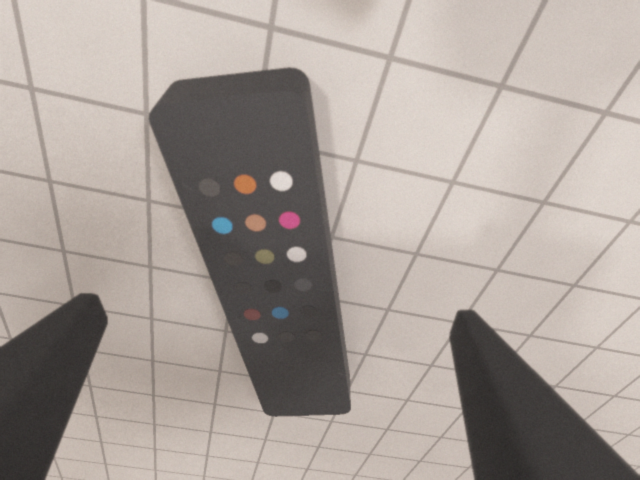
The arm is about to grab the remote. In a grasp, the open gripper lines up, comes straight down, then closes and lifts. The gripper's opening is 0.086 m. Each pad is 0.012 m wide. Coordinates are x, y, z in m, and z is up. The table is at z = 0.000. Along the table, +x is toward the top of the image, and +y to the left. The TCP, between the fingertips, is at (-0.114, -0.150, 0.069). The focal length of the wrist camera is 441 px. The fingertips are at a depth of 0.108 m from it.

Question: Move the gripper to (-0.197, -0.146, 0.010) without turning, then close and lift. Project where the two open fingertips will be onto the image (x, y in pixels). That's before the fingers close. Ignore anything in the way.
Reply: (202, 327) and (385, 335)

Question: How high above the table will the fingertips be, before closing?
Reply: 0.010 m

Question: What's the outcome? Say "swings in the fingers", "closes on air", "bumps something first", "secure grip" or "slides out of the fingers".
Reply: secure grip
